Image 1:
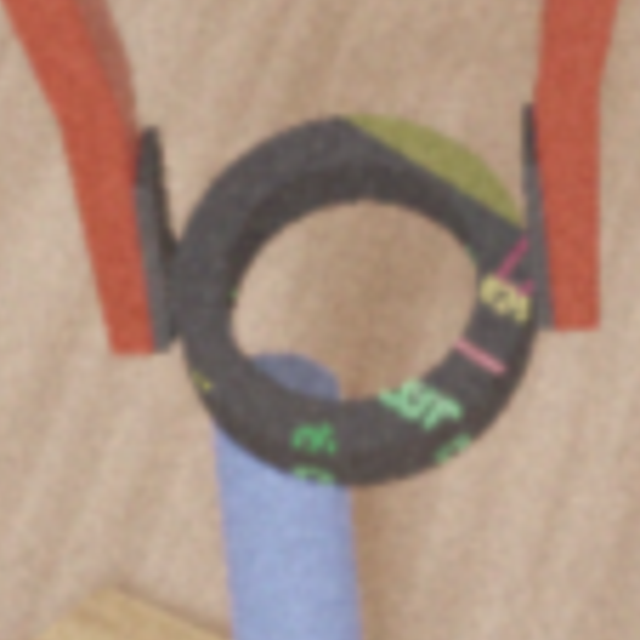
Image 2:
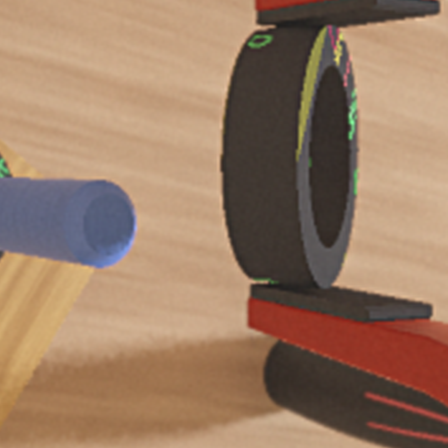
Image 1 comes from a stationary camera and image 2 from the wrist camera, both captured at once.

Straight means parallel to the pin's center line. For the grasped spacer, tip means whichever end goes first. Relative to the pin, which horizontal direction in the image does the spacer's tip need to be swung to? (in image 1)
Left
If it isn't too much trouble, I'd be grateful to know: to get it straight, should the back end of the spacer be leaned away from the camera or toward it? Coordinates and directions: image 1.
Away
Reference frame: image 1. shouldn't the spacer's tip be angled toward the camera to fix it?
yes
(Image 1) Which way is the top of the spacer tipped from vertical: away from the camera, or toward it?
toward
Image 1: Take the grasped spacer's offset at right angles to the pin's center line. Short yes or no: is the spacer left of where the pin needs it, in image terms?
No
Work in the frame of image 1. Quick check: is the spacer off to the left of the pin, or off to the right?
It's off to the right.
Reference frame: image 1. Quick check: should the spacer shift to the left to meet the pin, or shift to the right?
It should shift to the left.
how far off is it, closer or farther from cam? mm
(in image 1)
closer, 14.1 mm
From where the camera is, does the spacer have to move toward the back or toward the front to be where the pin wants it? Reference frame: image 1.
back
